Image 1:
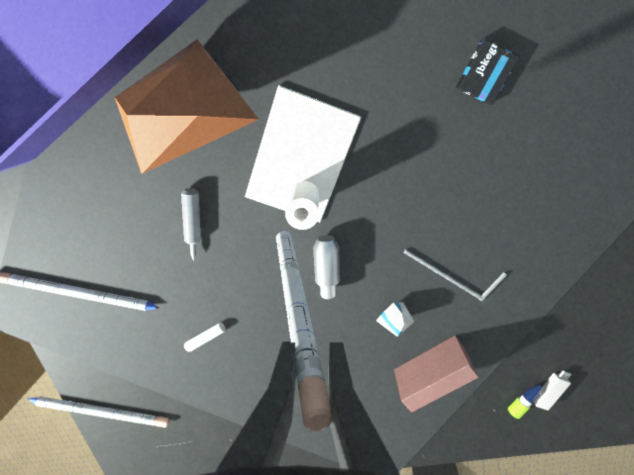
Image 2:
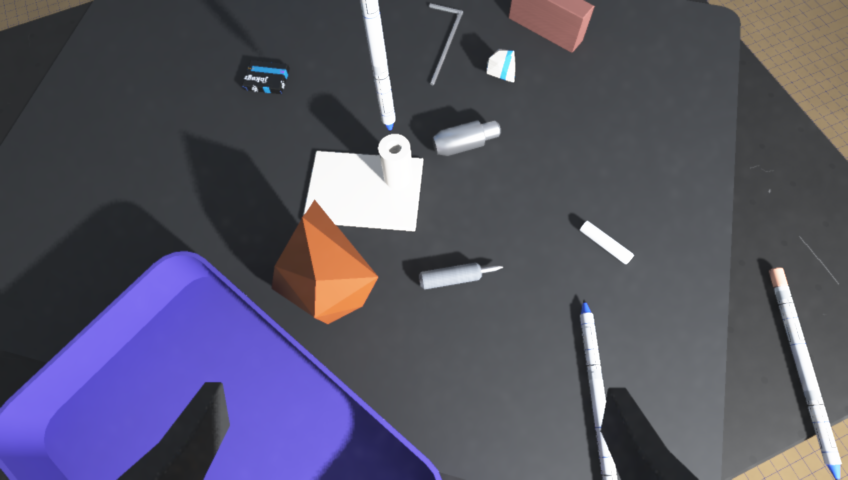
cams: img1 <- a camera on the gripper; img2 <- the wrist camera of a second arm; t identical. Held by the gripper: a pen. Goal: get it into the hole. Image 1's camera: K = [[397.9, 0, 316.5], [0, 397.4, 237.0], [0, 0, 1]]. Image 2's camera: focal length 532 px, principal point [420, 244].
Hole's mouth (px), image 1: [302, 214]
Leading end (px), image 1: [282, 230]
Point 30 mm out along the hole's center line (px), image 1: [299, 233]
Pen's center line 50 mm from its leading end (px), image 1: [291, 275]
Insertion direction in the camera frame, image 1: [0.01, -0.40, 0.92]
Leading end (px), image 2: [390, 131]
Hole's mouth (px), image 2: [394, 147]
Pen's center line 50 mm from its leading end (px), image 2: [378, 61]
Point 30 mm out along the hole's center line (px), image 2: [390, 119]
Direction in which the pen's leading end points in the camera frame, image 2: [0.07, 0.52, 0.85]
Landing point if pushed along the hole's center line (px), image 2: [394, 159]
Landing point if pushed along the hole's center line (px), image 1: [287, 210]
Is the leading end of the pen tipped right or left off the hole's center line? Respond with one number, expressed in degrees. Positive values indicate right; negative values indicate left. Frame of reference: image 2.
1.0
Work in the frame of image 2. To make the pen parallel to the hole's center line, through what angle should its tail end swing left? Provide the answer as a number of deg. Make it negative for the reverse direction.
-1.0
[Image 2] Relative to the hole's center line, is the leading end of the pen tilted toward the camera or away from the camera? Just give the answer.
Toward
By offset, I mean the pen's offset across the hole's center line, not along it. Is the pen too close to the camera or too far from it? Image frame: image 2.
Too close
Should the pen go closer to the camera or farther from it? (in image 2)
Farther
